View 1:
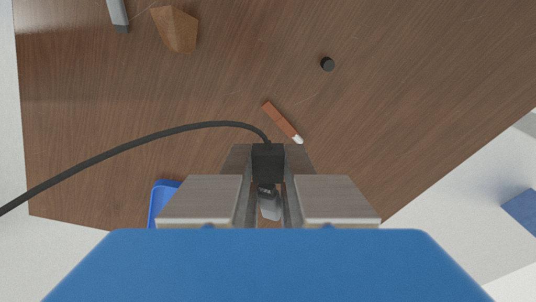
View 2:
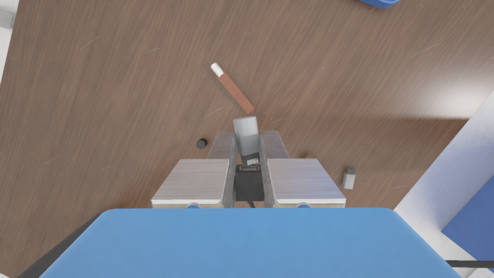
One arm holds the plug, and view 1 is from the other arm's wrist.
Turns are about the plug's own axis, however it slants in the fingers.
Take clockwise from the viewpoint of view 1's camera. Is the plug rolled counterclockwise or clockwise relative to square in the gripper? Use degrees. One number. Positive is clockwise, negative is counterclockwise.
+25
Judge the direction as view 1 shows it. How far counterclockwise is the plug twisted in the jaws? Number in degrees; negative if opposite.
-25
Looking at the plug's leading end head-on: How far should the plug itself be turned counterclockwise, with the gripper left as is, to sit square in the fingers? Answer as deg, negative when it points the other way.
+25
